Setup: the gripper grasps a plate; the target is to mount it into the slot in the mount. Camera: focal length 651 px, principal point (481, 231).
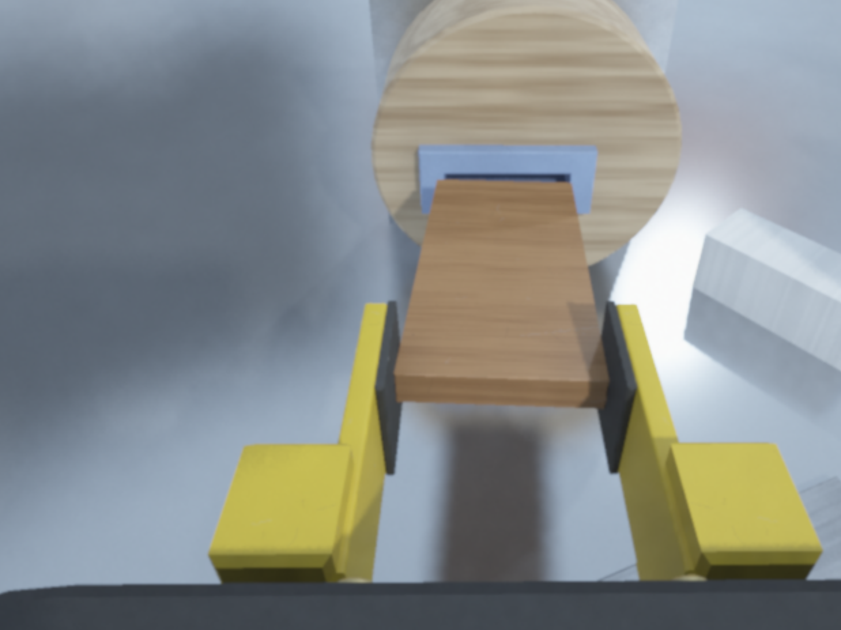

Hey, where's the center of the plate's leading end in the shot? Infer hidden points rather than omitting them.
(503, 191)
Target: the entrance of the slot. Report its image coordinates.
(507, 184)
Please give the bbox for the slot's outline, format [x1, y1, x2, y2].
[443, 173, 571, 195]
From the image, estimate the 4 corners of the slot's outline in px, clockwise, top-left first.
(443, 173), (571, 173), (569, 195), (444, 195)
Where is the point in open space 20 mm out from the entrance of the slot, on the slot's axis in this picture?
(510, 223)
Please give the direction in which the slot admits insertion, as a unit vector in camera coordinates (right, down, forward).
[-0.01, -0.58, 0.81]
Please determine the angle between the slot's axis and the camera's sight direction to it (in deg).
32 degrees
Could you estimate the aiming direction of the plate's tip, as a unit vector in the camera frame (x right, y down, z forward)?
[0.04, -0.50, 0.86]
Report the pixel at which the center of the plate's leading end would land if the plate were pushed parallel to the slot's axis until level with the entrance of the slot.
(502, 166)
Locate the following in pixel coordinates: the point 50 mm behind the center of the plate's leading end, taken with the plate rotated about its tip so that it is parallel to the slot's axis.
(513, 319)
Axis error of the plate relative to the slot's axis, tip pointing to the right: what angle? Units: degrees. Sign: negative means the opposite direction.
2
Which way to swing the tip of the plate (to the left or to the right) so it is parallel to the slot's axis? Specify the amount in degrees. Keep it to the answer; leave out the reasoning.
Left, 2 degrees
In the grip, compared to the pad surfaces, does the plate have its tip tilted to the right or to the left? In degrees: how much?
Right, 3 degrees
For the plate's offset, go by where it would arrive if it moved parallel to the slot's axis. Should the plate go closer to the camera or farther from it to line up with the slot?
Farther
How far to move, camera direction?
6 mm away from the camera.
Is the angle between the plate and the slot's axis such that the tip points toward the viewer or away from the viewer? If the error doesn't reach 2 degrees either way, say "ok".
Away
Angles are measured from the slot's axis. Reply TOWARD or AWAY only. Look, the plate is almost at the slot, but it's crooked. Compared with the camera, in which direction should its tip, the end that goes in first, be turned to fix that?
TOWARD
